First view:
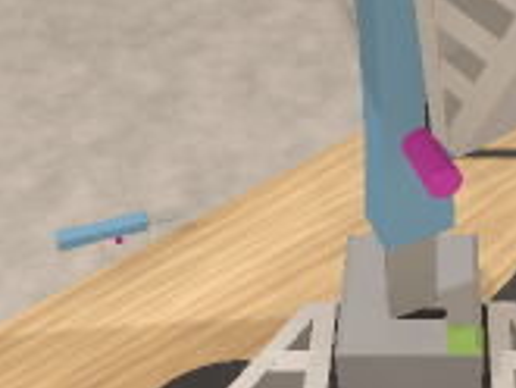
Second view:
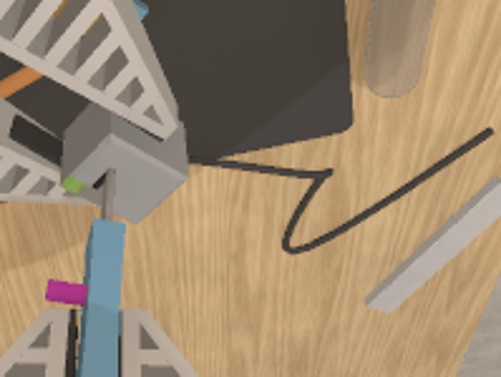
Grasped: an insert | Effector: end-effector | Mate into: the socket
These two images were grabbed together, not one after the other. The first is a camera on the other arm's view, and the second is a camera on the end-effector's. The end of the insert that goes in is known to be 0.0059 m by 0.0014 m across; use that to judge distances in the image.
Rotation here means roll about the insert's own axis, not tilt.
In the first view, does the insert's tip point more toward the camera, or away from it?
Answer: Away
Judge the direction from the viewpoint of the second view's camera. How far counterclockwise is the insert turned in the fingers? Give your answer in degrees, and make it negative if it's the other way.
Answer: -11.3
